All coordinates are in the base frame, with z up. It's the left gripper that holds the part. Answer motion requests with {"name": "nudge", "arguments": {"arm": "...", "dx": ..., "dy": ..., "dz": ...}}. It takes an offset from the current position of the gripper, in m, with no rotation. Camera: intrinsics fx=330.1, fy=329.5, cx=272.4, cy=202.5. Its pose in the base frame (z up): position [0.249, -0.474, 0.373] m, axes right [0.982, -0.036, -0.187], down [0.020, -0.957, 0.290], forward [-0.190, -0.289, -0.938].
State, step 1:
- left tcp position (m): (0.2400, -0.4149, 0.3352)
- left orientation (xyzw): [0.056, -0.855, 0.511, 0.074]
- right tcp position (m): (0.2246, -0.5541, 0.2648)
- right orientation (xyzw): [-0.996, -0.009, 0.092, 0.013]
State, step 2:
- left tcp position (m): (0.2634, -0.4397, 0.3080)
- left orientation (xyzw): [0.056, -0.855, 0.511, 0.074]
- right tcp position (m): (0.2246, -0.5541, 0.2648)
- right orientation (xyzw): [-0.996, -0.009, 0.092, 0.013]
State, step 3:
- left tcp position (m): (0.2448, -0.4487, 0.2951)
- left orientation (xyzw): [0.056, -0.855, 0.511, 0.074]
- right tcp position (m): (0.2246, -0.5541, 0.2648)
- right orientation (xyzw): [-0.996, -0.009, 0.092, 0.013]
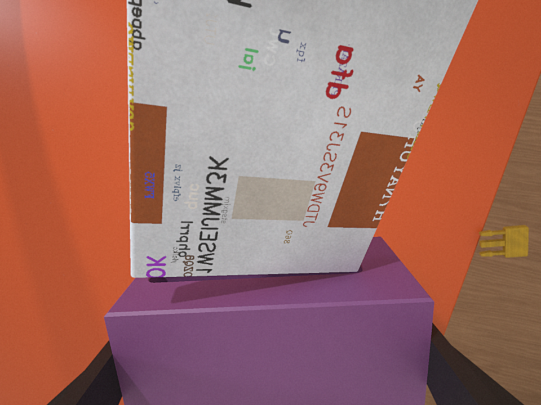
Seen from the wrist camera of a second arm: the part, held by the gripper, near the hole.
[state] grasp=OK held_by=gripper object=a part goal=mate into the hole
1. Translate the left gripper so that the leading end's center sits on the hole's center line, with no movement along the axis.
{"name": "nudge", "arguments": {"arm": "left", "dx": -0.0036, "dy": -0.0001, "dz": -0.0133}}

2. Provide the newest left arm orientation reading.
[0.056, -0.855, 0.511, 0.074]
